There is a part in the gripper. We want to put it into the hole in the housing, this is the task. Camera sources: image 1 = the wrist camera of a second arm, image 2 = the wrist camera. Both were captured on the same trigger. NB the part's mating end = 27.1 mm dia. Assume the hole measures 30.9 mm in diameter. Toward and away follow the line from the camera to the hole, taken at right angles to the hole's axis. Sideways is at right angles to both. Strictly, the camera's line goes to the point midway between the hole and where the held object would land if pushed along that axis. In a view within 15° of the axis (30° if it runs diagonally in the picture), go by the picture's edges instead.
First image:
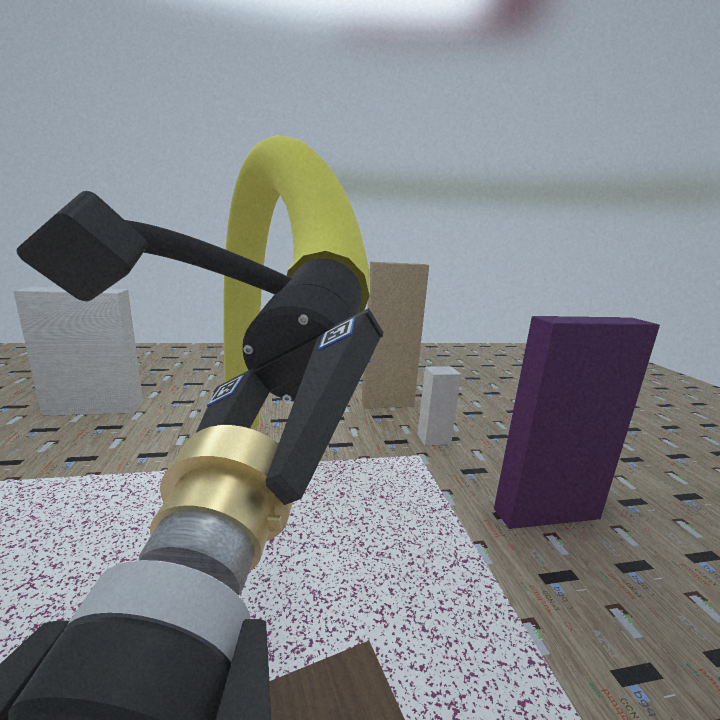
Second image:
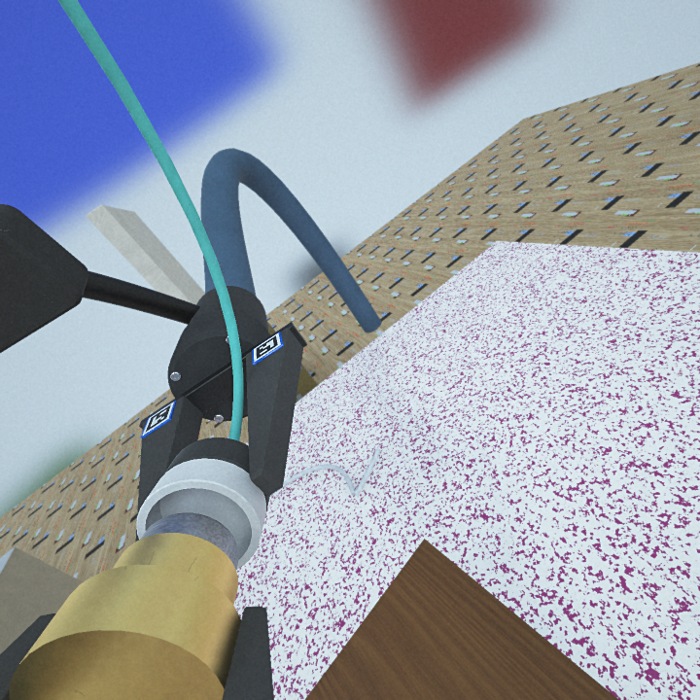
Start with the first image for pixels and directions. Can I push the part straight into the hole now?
Yes. It's lined up and straight, so slide it straight in.
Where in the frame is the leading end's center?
(189, 579)
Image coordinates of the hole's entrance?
(175, 606)
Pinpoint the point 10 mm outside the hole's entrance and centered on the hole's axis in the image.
(194, 565)
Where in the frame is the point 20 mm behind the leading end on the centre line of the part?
(220, 512)
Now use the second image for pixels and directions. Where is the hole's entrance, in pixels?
(199, 532)
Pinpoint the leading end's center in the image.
(191, 550)
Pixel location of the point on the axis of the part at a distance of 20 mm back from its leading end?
(159, 621)
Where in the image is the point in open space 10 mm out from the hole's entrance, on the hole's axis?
(186, 560)
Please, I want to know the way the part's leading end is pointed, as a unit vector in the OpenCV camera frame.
[-0.04, -0.30, 0.95]
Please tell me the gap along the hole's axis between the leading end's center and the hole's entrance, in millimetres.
6.5
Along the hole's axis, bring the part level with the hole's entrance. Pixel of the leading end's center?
(199, 532)
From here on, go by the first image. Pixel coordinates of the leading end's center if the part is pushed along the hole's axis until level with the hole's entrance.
(176, 606)
